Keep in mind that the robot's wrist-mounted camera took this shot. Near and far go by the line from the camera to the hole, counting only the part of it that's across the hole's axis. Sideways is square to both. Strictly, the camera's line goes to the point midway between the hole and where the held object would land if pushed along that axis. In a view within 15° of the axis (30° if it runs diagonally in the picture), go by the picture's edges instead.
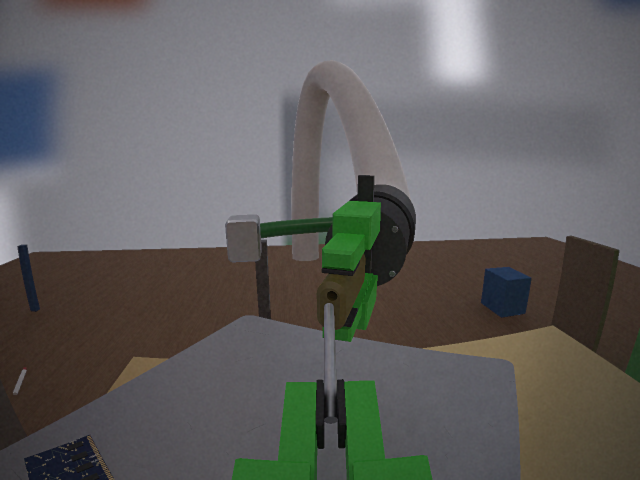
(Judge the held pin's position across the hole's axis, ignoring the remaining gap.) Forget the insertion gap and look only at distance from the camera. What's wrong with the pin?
Too far from the camera.
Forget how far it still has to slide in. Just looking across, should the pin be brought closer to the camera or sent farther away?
closer
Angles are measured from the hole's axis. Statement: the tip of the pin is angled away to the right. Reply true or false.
false
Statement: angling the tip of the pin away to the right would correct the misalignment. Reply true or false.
true
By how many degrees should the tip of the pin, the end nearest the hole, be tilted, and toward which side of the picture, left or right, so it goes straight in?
19° to the right
